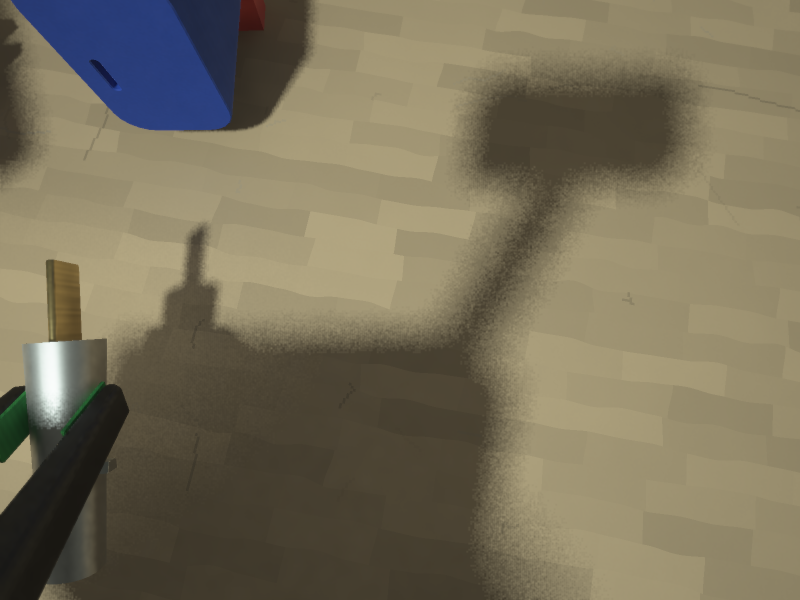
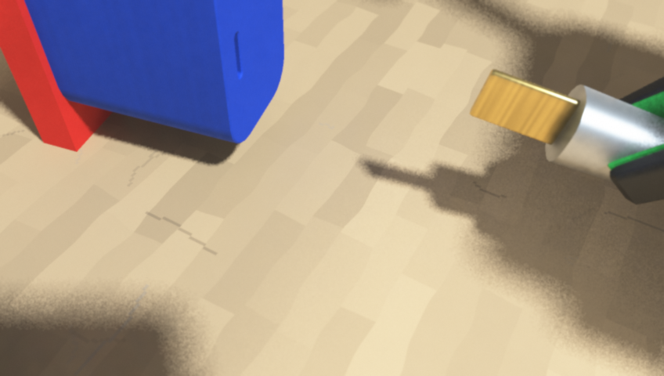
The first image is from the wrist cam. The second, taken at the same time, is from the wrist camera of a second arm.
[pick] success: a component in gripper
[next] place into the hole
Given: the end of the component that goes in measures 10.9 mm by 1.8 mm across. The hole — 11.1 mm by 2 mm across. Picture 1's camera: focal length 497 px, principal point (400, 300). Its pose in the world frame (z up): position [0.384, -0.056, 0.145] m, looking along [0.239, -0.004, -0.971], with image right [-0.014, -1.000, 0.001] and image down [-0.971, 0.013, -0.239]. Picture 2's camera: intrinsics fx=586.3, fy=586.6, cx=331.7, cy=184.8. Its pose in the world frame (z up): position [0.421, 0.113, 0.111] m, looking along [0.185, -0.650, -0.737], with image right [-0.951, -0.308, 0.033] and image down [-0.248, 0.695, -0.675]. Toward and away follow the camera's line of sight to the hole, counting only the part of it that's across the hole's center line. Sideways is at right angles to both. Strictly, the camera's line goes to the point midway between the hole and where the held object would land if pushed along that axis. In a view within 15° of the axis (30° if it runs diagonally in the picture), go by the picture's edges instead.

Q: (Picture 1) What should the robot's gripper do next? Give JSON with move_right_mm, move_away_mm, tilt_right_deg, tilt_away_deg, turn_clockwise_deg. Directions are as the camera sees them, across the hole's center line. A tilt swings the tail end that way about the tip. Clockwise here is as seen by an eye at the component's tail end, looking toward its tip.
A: {"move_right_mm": 2.9, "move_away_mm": 3.6, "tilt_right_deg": -9, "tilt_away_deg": -8, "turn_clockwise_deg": -6}

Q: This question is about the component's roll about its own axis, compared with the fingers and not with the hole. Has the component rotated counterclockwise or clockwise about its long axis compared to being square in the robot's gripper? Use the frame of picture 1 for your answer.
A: clockwise
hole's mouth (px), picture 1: (106, 76)
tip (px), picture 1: (63, 262)
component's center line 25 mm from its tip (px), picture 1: (67, 376)
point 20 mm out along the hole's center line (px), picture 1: (95, 146)
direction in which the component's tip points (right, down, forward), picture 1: [-0.06, -1.00, 0.04]
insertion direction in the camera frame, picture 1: [-0.01, -0.97, 0.24]
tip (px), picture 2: (480, 92)
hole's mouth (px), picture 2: (238, 56)
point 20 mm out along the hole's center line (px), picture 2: (326, 76)
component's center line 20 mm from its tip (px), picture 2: (577, 127)
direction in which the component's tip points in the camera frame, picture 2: [-0.94, -0.34, 0.00]
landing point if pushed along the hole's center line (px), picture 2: (236, 38)
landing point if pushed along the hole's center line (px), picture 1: (93, 63)
